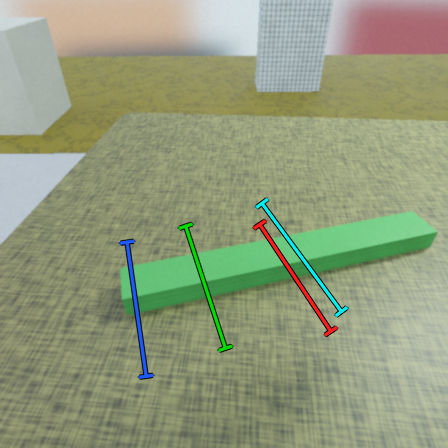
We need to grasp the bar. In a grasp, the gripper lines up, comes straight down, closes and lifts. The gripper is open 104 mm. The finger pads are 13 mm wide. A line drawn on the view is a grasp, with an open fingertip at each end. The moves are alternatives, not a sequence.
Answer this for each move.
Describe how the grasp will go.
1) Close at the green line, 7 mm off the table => It's held firmly, and lifts cleanly.
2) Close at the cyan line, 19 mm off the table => The fingers miss it, and close on air.
